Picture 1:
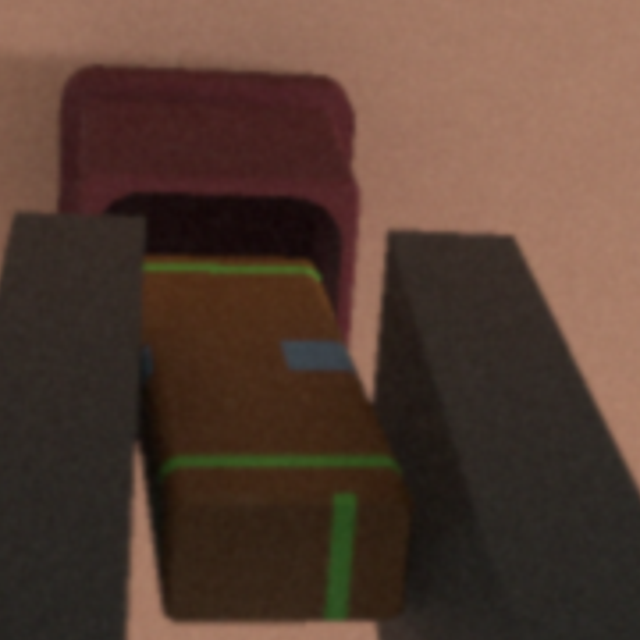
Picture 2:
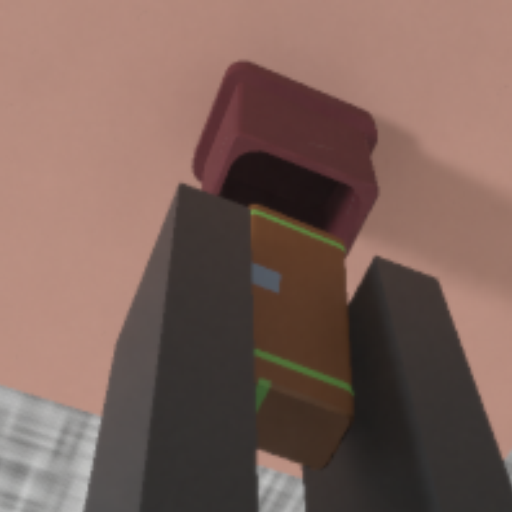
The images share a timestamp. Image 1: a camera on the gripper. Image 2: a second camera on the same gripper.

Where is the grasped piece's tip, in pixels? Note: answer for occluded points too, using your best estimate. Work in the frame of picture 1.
(219, 307)

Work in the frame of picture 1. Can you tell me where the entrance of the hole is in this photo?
(216, 277)

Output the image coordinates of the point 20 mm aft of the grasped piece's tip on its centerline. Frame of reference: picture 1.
(249, 416)

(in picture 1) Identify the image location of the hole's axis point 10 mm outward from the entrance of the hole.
(222, 323)

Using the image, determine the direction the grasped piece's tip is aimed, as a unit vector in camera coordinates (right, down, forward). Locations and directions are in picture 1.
[-0.15, -0.36, 0.92]

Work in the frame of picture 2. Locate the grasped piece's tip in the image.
(287, 245)

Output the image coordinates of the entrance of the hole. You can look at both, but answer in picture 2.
(287, 210)

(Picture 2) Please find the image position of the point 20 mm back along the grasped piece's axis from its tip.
(282, 320)

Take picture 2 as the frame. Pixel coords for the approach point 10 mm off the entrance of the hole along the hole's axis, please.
(288, 242)

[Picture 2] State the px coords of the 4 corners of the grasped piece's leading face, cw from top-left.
(252, 204), (343, 241), (320, 285), (232, 249)

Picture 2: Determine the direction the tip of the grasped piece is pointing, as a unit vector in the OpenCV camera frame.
[0.02, -0.54, 0.84]

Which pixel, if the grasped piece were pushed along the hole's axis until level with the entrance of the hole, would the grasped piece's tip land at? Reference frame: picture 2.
(286, 216)

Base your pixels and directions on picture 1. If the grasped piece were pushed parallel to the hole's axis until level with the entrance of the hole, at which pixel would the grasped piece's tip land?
(213, 266)

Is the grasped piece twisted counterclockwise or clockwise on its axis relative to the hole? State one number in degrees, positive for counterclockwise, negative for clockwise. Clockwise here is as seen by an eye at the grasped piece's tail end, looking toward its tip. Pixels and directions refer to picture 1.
-0.3

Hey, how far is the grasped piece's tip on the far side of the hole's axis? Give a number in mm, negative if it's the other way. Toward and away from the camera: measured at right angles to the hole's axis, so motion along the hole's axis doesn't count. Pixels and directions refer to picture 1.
-1.0

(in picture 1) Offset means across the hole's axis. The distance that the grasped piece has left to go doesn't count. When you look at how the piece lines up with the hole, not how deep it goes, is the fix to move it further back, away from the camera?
Yes

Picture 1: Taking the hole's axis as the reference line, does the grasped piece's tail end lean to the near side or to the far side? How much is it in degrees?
0.3° to the far side
